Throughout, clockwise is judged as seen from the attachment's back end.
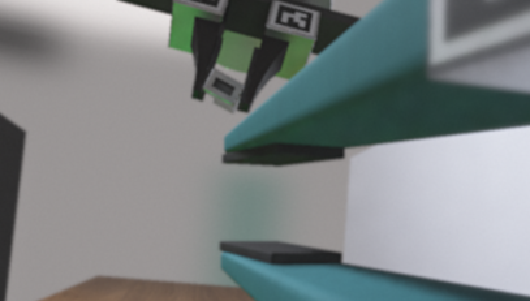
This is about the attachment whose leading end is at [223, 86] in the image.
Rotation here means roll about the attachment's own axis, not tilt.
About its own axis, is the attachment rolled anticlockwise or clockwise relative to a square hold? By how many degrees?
Anticlockwise, 14°
